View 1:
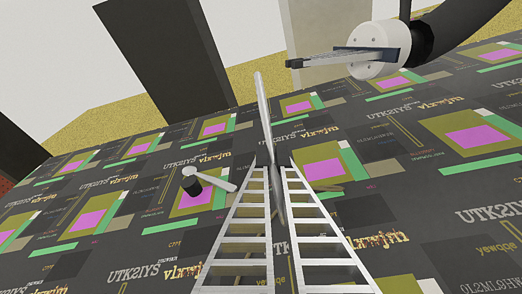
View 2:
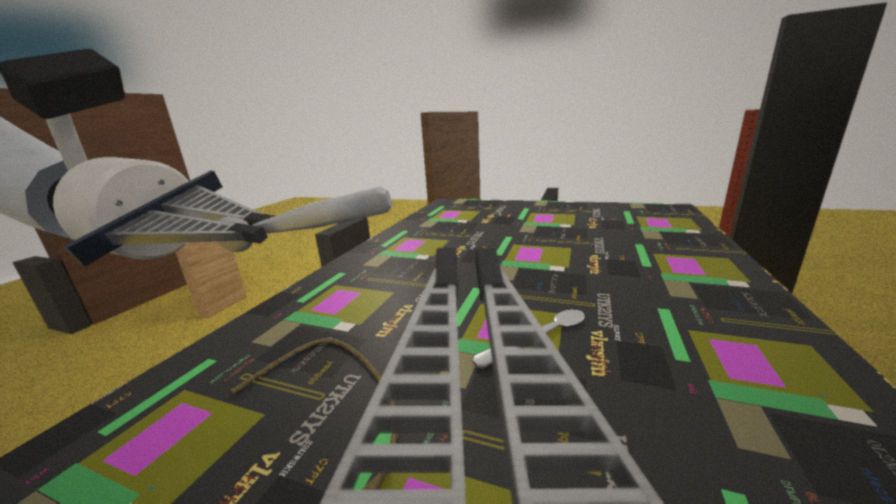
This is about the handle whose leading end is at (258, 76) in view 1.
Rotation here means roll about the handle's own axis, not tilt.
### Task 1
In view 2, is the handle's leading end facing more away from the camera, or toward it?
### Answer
Toward
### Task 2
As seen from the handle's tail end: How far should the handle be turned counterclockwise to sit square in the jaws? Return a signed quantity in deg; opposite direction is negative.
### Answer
-15.5
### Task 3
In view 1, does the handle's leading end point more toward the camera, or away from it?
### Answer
Away
